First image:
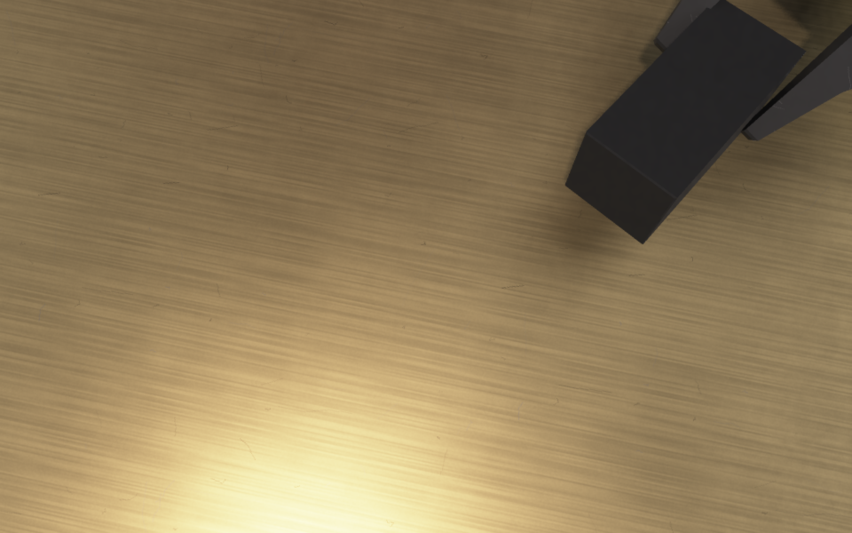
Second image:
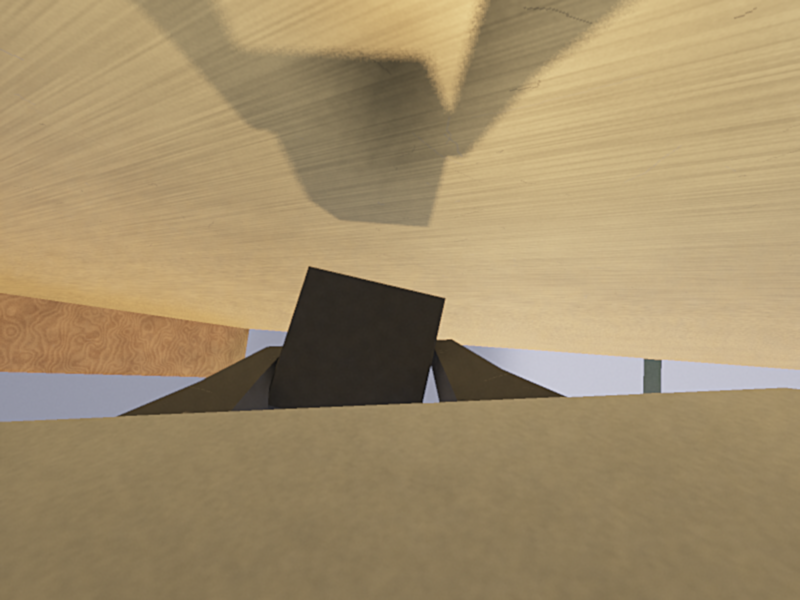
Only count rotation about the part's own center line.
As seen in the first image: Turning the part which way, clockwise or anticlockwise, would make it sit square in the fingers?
Clockwise
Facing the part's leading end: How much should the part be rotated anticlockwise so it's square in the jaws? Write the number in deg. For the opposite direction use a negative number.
-16
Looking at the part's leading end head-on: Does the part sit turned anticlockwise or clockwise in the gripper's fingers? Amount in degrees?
Anticlockwise, 16°
